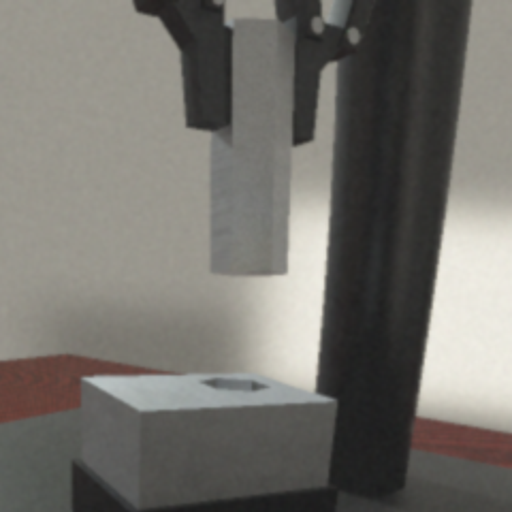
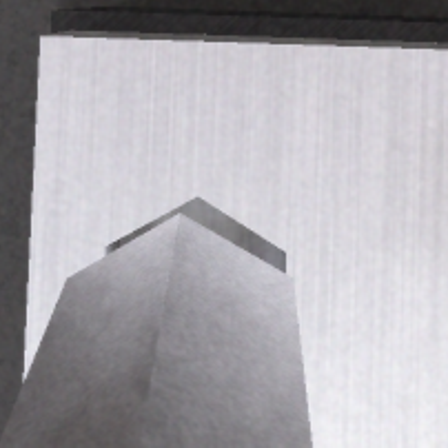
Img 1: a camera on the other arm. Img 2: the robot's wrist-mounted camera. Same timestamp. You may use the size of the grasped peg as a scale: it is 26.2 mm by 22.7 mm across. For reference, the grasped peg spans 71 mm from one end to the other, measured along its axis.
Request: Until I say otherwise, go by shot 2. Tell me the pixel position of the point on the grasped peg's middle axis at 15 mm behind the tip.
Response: [172, 404]

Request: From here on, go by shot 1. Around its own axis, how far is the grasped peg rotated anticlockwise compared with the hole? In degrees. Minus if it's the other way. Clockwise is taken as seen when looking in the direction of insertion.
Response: 2

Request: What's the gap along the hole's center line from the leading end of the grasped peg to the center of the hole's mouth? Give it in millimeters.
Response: 38 mm

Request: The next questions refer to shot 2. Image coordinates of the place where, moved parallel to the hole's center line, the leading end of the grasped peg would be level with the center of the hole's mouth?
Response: [194, 268]

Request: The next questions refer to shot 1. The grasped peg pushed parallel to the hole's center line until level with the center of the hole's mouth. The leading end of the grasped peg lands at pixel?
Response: [240, 386]

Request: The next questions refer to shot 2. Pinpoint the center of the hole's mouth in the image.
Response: [194, 303]

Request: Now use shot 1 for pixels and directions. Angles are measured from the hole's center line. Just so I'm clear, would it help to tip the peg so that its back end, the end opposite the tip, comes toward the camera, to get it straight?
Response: Yes

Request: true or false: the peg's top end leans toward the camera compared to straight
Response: false

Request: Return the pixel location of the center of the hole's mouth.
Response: [234, 384]

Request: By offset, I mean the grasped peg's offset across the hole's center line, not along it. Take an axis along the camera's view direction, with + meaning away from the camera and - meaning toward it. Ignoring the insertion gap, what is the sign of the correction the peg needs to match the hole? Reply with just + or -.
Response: +

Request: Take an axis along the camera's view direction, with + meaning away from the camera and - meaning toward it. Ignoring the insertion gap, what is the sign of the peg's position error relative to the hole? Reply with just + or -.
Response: -

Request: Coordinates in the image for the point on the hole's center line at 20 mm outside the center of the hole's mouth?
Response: [238, 327]

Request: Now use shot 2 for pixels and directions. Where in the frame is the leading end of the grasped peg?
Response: [180, 343]

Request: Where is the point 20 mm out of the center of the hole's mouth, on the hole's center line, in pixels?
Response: [187, 342]

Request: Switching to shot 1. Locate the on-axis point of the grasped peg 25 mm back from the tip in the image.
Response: [250, 193]

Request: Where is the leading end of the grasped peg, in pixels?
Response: [249, 273]

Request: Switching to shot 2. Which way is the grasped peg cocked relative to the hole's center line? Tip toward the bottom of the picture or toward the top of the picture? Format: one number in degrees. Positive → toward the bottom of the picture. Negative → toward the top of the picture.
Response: -6

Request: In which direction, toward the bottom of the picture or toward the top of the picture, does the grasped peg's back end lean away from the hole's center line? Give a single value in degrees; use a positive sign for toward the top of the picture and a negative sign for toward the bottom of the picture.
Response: -6
